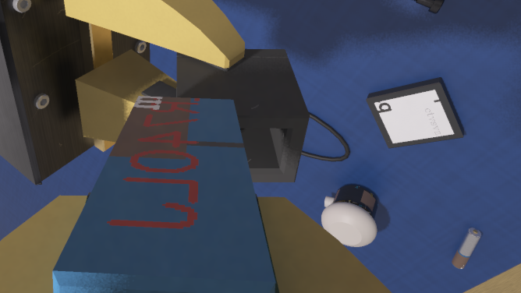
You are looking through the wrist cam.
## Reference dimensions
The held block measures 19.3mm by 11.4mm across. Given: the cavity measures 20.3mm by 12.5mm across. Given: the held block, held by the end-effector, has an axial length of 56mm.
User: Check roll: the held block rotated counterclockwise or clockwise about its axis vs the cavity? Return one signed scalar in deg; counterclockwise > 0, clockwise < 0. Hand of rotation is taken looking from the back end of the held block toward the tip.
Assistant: -0.3
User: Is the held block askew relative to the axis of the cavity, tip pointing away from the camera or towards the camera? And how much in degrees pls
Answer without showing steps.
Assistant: 21.5° away
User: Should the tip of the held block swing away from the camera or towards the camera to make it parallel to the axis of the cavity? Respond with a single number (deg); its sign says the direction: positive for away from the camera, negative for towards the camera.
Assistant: -21.5
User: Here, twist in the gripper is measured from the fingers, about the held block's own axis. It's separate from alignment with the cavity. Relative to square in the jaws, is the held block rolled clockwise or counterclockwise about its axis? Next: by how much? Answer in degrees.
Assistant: 0.6° clockwise
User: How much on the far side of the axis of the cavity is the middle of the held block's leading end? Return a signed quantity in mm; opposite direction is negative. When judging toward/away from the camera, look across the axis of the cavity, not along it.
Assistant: -11.9
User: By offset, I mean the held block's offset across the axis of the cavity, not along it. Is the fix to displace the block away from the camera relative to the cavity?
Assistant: Yes
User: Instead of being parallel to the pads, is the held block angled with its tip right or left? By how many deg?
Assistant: 3.3° right
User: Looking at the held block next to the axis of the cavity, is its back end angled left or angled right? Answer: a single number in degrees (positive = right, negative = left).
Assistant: -0.6
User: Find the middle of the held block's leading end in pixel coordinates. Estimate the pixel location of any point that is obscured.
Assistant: (185, 123)
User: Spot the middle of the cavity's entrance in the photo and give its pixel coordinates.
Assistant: (239, 151)
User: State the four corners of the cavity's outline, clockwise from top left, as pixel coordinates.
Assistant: (195, 130), (288, 131), (280, 171), (193, 171)
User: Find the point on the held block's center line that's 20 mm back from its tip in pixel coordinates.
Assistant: (180, 164)
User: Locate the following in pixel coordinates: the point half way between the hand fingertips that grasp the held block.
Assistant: (172, 212)
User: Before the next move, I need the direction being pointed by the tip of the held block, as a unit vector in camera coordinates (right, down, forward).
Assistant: [0.04, -0.22, 0.97]
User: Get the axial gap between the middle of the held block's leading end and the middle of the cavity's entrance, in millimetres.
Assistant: 2.4
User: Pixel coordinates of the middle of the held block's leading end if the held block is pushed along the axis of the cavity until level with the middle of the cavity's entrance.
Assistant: (184, 115)
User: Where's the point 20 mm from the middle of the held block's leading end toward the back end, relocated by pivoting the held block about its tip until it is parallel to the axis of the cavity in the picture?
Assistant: (186, 200)
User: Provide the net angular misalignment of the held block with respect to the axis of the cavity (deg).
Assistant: 21.5
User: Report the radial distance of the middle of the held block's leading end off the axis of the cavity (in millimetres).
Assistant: 16.3
